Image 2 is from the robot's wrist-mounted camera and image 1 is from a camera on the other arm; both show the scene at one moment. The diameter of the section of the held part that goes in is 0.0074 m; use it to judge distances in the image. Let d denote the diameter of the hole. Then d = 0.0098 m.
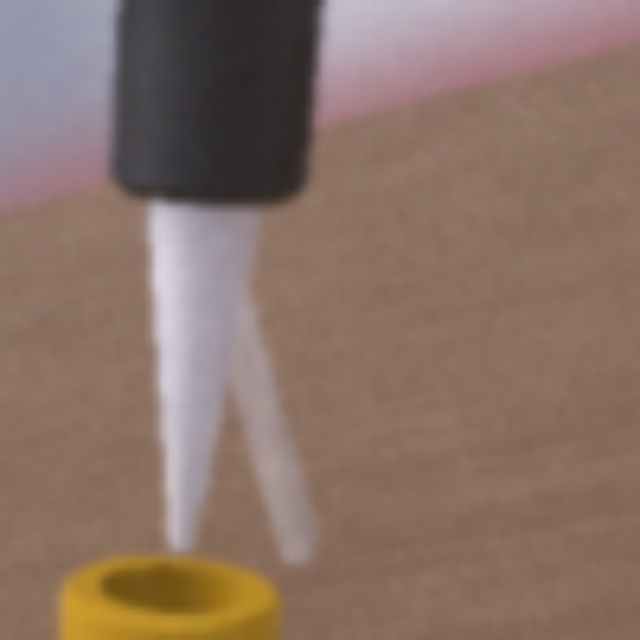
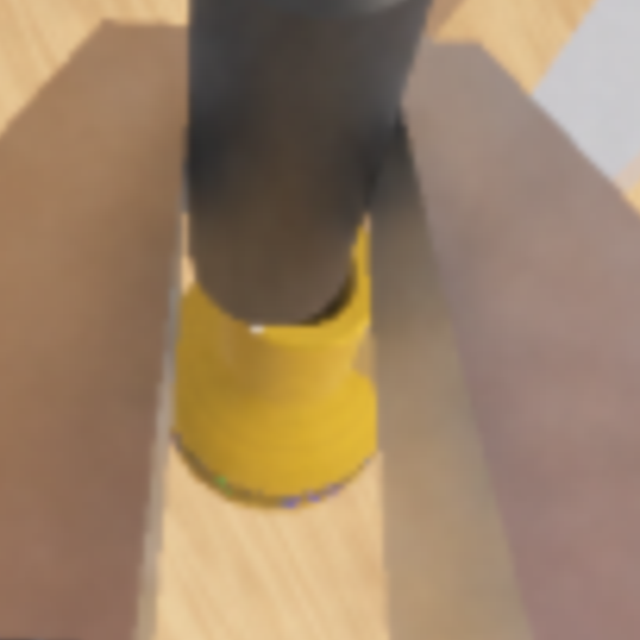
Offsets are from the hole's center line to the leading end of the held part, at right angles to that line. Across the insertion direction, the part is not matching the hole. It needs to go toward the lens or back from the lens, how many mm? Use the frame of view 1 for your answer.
Toward the lens, 6.4 mm.

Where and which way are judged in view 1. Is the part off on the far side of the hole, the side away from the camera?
Yes

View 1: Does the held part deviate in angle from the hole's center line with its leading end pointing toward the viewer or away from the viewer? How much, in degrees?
0 deg

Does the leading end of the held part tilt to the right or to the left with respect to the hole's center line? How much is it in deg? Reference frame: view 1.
0 deg
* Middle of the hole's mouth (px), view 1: (172, 588)
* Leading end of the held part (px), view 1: (182, 547)
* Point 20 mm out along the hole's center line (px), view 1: (192, 277)
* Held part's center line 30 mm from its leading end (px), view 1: (214, 87)
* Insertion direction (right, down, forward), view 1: [-0.04, 0.93, 0.36]
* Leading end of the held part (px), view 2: (257, 322)
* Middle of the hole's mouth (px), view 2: (305, 273)
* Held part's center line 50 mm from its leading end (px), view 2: (287, 134)
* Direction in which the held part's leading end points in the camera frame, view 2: [0.00, 0.43, 0.90]
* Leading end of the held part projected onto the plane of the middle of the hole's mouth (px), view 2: (257, 324)
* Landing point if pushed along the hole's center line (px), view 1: (181, 558)

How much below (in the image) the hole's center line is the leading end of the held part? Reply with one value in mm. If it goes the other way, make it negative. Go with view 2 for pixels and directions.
4.7
